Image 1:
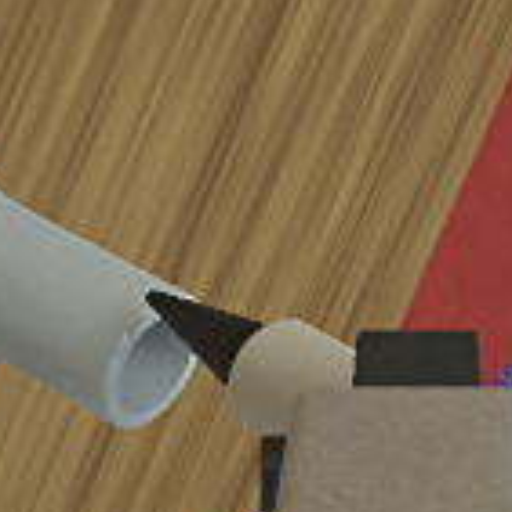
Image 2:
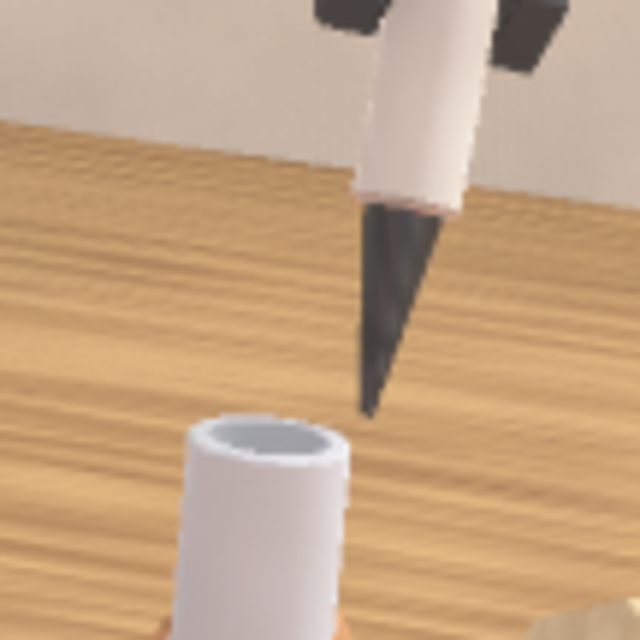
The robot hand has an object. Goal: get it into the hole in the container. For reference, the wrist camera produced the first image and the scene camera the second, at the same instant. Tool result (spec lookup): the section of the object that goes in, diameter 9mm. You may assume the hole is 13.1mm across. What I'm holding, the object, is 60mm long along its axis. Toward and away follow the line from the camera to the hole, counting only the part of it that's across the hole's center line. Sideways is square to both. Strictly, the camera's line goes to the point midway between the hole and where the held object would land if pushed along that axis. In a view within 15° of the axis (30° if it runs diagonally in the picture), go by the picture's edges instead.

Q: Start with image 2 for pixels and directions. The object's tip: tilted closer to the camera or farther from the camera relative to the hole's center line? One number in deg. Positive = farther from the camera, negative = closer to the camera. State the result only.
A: -19
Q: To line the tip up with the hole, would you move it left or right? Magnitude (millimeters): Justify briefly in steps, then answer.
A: Tip at (365, 416), hole at (269, 437)
Gap along the axis ≈ 1.5 mm
Pushed straight in, it lands at (364, 429)
Its miss has a component of 93.7 px right
Scale that way ≈ 9.28 px/mm
Offset = 93.7 / 9.28 = 10.1 mm
So: 10.1 mm left
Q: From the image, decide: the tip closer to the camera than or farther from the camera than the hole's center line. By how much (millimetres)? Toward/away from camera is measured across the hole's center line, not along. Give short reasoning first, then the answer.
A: Image 2: tip at (365, 416), hole at (269, 437)
Image 1: tip at (152, 296), hole at (157, 363)
Let g be the gap along the axis, d the offset away from image 2's camera, and s the offset to the right in image 2
s ≈ 10.1 mm
In image 2 it looks 3.3 mm out along the axis: 0.96 g + 0.27 d = 3.3
In image 1 it looks -4.2 mm out along the axis: 0.86 g - 0.46 d - 0.22 s = -4.2
Solving: g = 1.5 mm, d = 7.0 mm
So: 7.0 mm farther
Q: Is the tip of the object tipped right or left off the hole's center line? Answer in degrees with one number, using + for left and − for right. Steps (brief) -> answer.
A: Tip at (365, 416)
30 mm back along its center line: (416, 145)
If it were straight, that would be at (391, 145)
The difference has a component of 26.0 px right
At about 9.27 px/mm, that's 26.0 / 9.27 = 2.8 mm
Its rear end leans asin(2.8 / 30) = 5° that way, so its tip points left
So: 5
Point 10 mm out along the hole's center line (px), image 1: (223, 399)
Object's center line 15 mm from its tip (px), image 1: (229, 344)
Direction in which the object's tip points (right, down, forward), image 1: [-0.65, -0.28, 0.71]
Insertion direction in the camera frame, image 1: [-0.83, -0.37, 0.42]
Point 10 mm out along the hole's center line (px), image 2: (277, 347)
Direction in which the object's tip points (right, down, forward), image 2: [-0.20, 0.97, -0.11]
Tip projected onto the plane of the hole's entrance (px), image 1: (142, 291)
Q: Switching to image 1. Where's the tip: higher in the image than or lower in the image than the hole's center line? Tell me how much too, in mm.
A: 6.3 mm higher
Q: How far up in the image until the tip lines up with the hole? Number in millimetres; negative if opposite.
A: -6.3
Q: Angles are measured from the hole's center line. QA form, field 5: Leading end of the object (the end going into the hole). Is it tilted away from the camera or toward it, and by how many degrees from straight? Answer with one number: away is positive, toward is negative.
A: 20°
